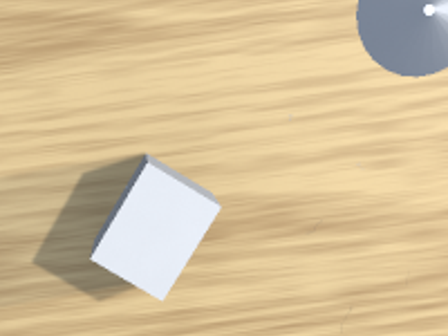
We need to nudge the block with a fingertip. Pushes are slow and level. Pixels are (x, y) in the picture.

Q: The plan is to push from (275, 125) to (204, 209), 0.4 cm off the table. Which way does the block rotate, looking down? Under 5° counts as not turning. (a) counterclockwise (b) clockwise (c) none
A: b
